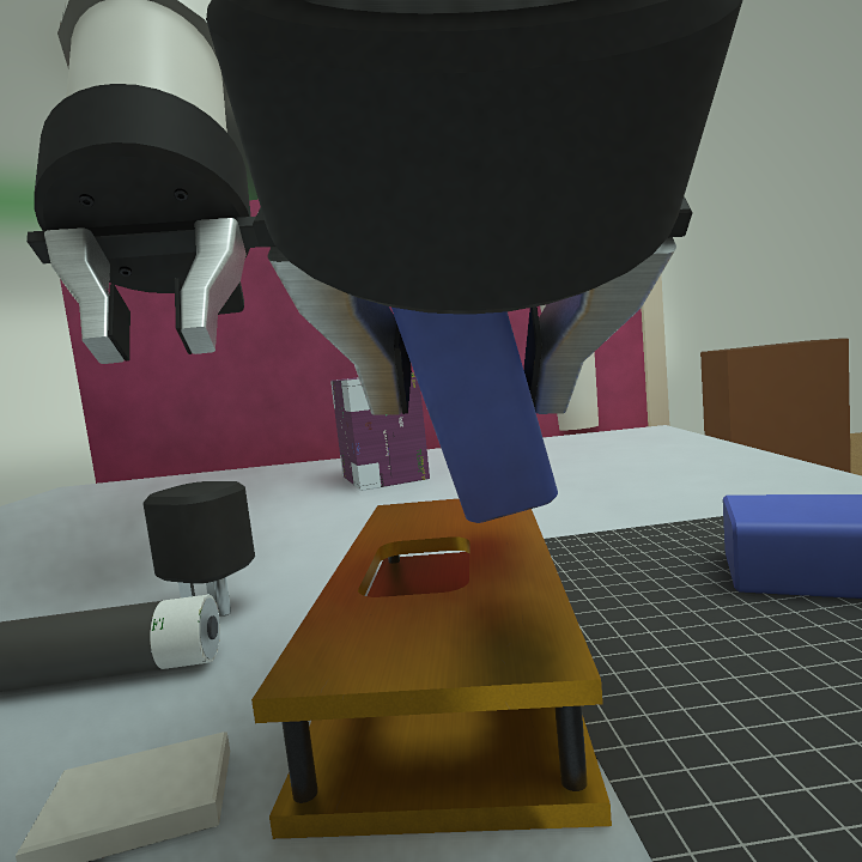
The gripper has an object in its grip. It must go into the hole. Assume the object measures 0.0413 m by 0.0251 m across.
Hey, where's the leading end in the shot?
(505, 480)
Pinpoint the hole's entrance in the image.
(419, 563)
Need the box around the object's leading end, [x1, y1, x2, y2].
[465, 443, 556, 525]
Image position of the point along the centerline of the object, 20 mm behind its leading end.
(486, 418)
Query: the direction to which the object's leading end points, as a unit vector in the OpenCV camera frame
[0.32, 0.89, 0.34]
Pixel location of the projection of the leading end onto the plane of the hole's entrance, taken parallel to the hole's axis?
(512, 556)
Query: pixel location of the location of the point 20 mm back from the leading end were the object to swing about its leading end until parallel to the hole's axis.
(499, 412)
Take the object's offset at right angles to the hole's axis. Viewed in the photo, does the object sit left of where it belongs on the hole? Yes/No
No
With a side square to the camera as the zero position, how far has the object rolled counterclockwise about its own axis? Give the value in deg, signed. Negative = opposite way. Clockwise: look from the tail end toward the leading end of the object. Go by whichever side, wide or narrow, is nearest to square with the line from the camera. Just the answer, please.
-2
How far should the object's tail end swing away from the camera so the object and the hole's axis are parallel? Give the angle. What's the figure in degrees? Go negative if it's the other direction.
14
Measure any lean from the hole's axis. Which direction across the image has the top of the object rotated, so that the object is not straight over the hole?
Left
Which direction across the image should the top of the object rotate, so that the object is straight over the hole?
Right
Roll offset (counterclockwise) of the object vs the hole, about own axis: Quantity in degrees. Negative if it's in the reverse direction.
0
